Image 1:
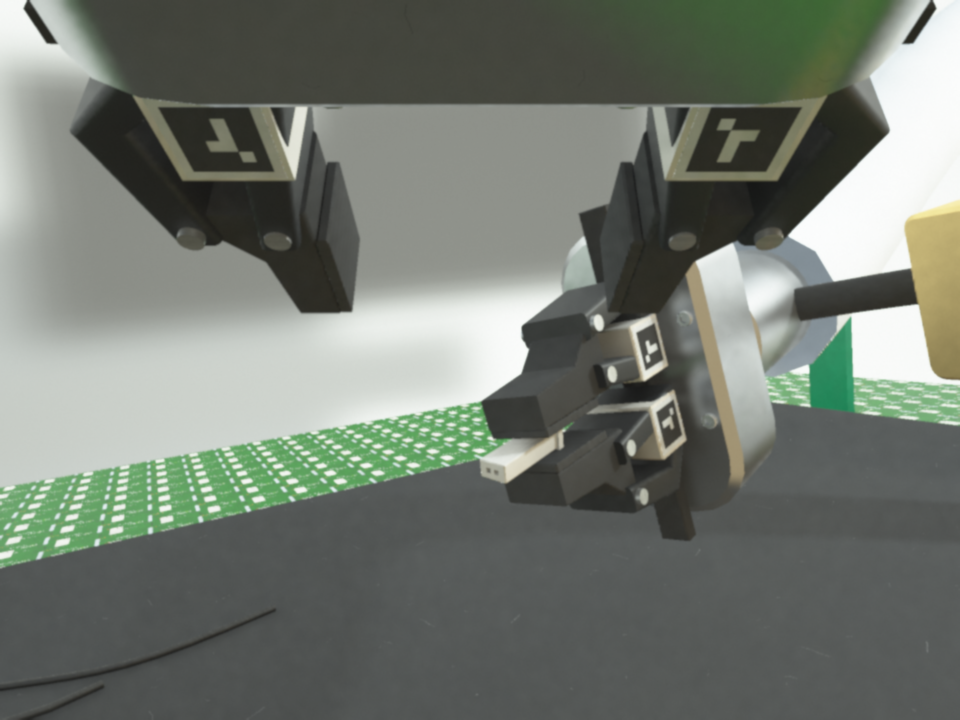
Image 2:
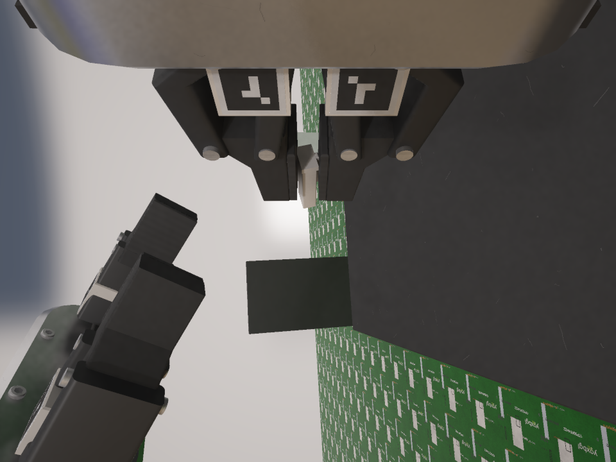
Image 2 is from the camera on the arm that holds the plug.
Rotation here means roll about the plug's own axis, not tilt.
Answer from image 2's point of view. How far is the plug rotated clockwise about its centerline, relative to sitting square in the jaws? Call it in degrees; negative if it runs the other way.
-14
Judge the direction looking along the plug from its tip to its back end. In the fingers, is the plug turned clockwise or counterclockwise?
Clockwise
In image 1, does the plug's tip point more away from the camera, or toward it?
Toward
